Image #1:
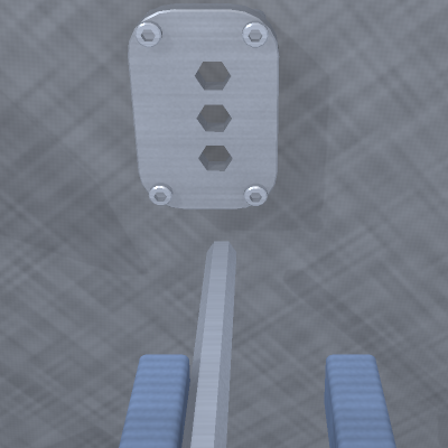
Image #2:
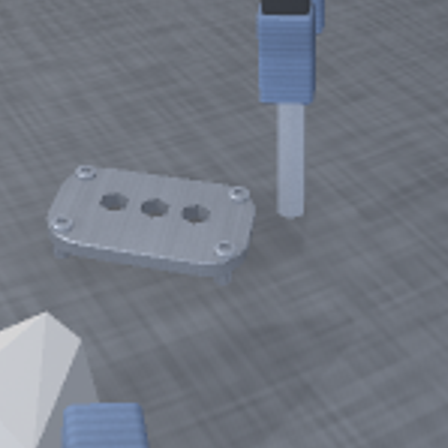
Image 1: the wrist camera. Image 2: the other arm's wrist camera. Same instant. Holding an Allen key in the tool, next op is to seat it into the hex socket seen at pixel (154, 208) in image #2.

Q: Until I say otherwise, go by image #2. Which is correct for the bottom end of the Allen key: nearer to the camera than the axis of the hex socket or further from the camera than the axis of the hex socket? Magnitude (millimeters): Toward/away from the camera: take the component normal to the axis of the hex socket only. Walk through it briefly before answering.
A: Image #2: tip at x=291, y=211, hex socket at x=154, y=208
Image #1: tip at x=221, y=251, hex socket at x=214, y=118
Let g be the gap along the axis, d the offset away from image #2's camera, and s the offset to the right in image #2
s ≈ 36.7 mm
In image #2 it looks 0.1 mm out along the axis: 0.79 g + 0.62 d - 0.05 s = 0.1
In image #1 it looks 7.0 mm across the axis (right is positive): 0.97 d + 0.26 s = 7.0
Solving: g = 4.5 mm, d = -2.6 mm
=> nearer, 2.6 mm
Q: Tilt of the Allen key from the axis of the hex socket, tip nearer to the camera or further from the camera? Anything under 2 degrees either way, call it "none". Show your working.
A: Tip at x=291, y=211
30 mm back along its center line: x=291, y=115
If it were straight, that would be at x=303, y=117
The difference has a component of 1.3 px further from the camera
At about 2.17 px/mm, that's 1.3 / 2.17 = 0.6 mm
Its rear end leans asin(0.6 / 30) = 1° that way, so its tip points nearer to the camera
=> none
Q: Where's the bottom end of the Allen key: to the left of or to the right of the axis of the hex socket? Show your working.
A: Tip at x=291, y=211, hex socket at x=154, y=208
Gap along the axis ≈ 4.4 mm
Pushed straight in, it lands at x=289, y=223
Its miss has a component of 135.6 px to the right
Scale that way ≈ 3.69 px/mm
Offset = 135.6 / 3.69 = 36.7 mm
=> right
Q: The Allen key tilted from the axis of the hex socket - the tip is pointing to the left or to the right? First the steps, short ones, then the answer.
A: Tip at x=291, y=211
30 mm back along its center line: x=291, y=115
If it were straight, that would be at x=303, y=117
The difference has a component of 11.7 px to the left
At about 3.93 px/mm, that's 11.7 / 3.93 = 3.0 mm
Its rear end leans asin(3.0 / 30) = 6° that way, so its tip points to the right
=> right
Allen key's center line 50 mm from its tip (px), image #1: x=206, y=417
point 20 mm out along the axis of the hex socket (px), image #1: x=207, y=164
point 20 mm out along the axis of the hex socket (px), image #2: x=157, y=148
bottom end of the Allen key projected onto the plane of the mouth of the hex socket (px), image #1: x=222, y=240
